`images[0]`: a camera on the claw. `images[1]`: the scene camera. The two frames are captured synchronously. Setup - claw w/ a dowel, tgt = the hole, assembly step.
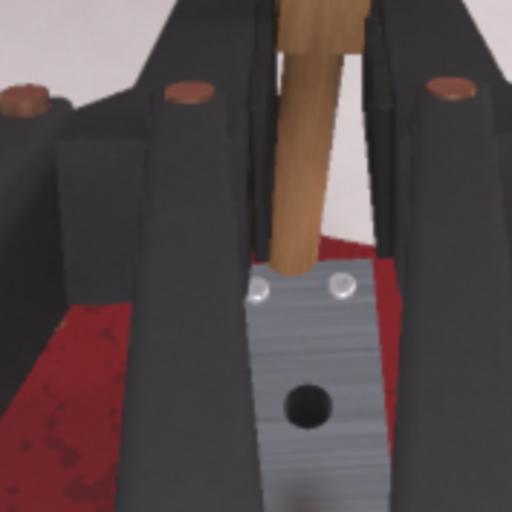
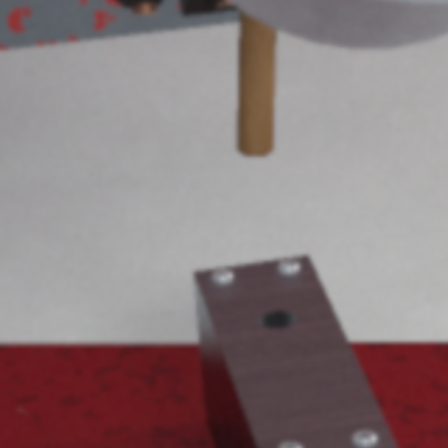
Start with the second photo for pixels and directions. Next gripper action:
Swing the dowel's rear end 5.2° left and 3.1° closer to the camera, pivoting on its tip. Shift the dowel 2 mm right and 2 mm closer to the camera. Then push it straight in.
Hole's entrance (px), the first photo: [308, 406]
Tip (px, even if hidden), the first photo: [290, 256]
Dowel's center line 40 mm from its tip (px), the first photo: [314, 53]
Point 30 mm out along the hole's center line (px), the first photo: [304, 299]
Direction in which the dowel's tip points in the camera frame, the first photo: [-0.09, 0.74, 0.66]
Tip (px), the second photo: [255, 151]
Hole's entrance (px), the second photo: [278, 320]
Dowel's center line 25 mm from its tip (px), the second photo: [257, 32]
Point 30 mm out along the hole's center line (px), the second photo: [268, 188]
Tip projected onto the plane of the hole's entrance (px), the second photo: [267, 316]
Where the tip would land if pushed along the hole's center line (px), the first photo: [296, 394]
